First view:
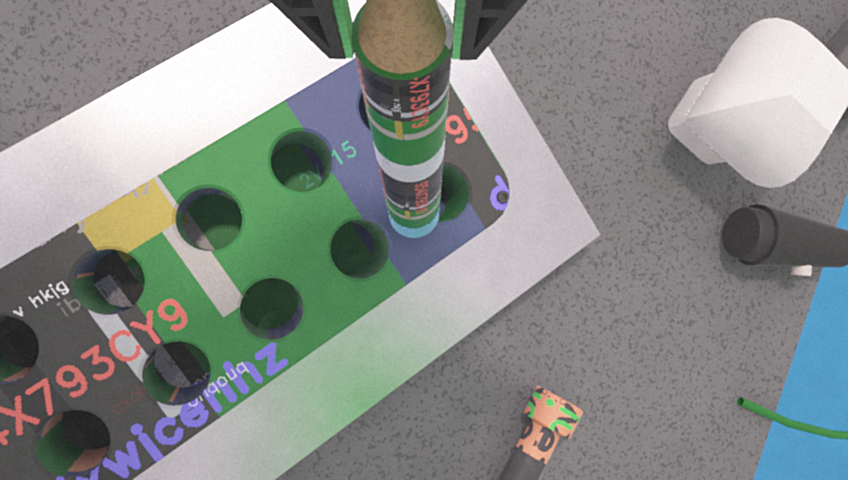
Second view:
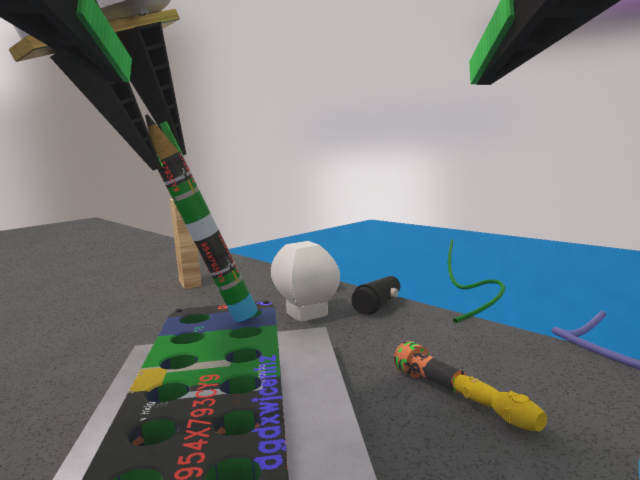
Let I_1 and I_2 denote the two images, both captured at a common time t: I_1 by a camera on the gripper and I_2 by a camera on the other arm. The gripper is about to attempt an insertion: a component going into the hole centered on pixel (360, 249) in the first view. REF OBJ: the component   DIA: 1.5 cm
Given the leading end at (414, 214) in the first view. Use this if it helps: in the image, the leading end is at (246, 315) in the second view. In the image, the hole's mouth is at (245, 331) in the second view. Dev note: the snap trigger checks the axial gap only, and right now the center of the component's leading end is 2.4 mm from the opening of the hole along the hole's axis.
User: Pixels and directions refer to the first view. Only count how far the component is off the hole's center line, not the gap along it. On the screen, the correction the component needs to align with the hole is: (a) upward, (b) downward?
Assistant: (b) downward
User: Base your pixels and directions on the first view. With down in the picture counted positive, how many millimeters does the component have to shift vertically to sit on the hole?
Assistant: 10.4 mm
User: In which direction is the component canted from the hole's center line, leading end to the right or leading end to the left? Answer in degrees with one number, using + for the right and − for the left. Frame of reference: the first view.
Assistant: 15
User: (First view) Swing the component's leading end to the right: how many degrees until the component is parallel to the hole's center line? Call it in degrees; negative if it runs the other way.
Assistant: -15
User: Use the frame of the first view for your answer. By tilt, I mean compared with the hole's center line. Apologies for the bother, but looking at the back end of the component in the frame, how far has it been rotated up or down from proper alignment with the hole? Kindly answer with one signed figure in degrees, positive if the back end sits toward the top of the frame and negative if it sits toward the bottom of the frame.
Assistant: +12°
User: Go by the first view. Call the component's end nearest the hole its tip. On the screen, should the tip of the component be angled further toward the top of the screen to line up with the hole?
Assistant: Yes
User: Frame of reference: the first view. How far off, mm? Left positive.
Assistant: -15.8 mm
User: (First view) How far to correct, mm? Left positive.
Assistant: 15.8 mm
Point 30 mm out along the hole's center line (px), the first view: (380, 249)
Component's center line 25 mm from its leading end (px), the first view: (412, 189)
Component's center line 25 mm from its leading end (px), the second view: (228, 279)
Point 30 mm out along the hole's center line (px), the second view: (240, 278)
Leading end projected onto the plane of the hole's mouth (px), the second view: (246, 319)
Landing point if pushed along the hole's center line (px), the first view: (412, 214)
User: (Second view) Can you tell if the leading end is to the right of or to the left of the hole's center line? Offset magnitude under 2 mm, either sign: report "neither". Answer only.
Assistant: neither
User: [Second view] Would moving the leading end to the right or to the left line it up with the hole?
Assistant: Left
